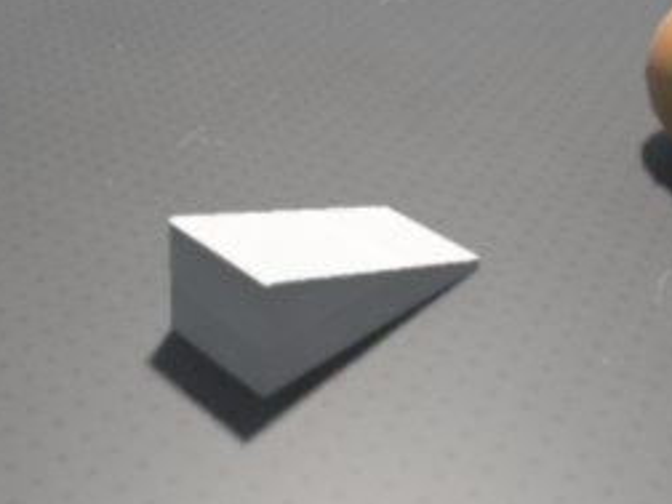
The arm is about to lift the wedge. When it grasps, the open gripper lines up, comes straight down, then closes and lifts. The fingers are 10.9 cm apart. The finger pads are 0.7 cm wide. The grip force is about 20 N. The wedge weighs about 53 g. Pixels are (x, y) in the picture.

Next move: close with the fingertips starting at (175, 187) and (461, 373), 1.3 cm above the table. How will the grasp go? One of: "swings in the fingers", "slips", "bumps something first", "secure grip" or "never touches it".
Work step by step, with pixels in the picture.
Way in: clear.
The fingers overlap it by 1.1 cm from their tips.
Width at the pads: 3.5 cm
Once gripped, the pads press on it head-on.
Weight: about 53 g
Center of mass: (302, 278), 0.1 cm horizontally from the middle of where it's gripped
The pads can hold that.
Answer: secure grip
